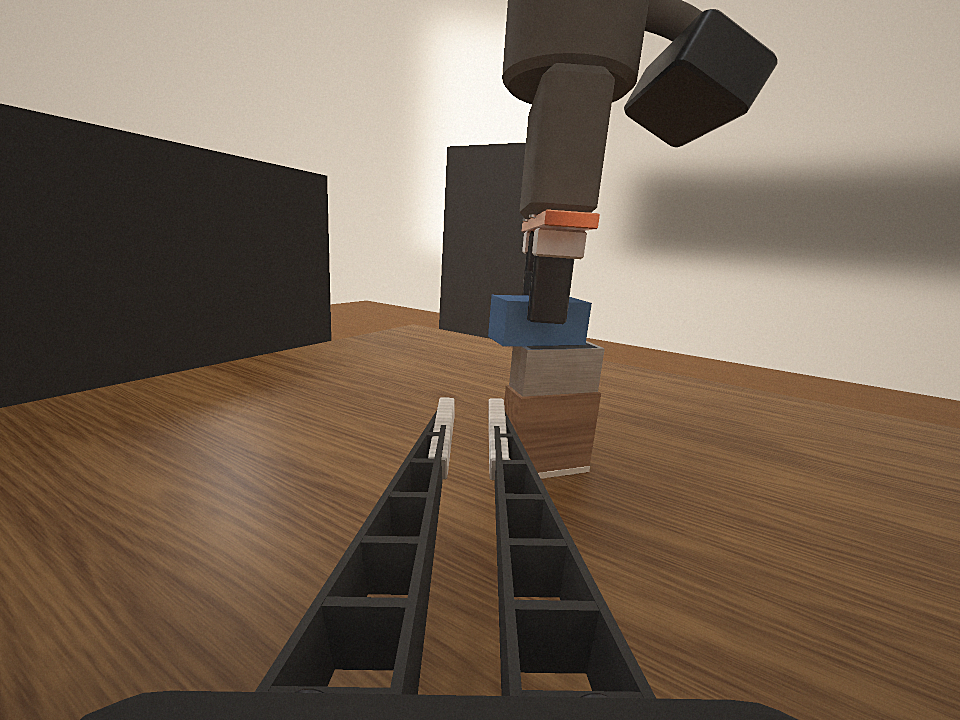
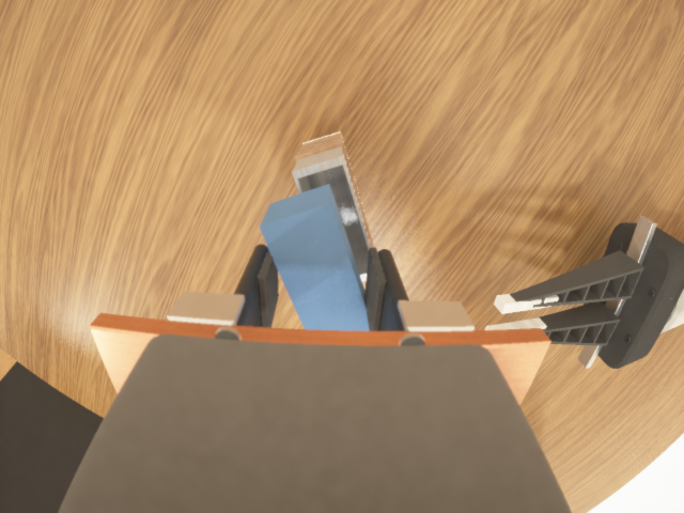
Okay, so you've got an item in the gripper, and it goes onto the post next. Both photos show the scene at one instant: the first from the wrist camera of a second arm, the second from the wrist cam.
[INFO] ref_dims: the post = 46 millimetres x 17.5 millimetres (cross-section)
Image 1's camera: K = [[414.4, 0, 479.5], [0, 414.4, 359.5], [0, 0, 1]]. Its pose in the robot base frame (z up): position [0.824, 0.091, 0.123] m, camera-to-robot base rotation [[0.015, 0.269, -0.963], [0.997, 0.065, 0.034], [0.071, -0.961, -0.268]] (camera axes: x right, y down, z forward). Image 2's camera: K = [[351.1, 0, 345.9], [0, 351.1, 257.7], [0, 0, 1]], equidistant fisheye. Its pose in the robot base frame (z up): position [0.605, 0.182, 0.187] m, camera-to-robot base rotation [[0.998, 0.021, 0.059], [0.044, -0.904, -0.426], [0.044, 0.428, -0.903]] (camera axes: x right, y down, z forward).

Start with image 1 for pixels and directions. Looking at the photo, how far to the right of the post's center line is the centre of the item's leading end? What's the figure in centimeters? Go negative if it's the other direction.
-1.2
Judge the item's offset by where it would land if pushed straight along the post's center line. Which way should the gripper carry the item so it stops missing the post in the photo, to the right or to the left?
It should carry it to the right.
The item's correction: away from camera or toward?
Toward the camera.
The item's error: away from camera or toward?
Away from the camera.
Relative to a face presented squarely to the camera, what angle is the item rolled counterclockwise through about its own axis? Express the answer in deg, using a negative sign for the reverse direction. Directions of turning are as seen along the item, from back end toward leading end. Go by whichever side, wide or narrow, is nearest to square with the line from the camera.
29
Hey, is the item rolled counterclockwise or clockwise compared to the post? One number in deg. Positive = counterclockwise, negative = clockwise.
1
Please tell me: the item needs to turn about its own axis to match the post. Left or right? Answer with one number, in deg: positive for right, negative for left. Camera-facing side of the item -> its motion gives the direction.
-1
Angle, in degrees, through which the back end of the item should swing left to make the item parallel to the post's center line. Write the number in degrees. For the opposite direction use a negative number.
0
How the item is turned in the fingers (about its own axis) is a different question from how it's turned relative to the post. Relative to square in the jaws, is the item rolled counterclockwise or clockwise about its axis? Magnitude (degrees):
Counterclockwise, 21 degrees
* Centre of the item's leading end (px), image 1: (536, 341)
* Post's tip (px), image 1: (558, 345)
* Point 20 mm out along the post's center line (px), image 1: (563, 308)
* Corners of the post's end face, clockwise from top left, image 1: (513, 341), (586, 340), (604, 348), (527, 350)
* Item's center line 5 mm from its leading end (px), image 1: (537, 332)
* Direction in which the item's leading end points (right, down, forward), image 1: [-0.08, 0.96, 0.28]
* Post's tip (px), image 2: (338, 227)
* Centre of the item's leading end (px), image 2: (323, 257)
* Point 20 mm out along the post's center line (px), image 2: (339, 251)
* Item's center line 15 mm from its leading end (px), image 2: (323, 277)
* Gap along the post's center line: 0.0 cm
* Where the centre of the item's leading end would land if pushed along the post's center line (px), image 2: (323, 256)
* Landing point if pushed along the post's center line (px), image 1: (536, 341)
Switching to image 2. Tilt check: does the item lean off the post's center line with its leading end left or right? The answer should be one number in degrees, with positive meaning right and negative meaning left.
-1
